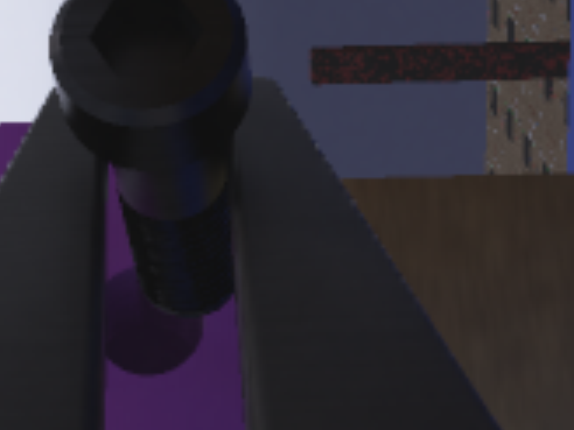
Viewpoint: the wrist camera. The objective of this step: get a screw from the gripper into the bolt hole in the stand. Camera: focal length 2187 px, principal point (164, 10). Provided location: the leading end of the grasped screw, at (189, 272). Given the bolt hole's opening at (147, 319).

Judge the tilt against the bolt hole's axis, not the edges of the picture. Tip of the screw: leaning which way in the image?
Right
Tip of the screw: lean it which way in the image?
Left
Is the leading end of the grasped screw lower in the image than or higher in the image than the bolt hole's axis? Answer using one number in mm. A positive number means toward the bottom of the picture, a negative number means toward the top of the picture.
-0.4
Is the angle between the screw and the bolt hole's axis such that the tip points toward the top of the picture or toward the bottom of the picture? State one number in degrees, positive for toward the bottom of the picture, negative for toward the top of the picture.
+10
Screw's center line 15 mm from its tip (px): (166, 142)
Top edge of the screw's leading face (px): (190, 225)
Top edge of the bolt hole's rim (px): (148, 264)
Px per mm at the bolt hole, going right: 16.7
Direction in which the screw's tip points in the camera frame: [0.09, 0.54, 0.84]
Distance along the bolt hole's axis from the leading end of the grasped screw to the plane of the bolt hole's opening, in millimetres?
Can't tell exactly from nearly end-on: probably 1 to 15 mm. A side view would settle it.
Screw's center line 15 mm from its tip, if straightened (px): (195, 189)
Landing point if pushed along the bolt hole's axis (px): (187, 313)
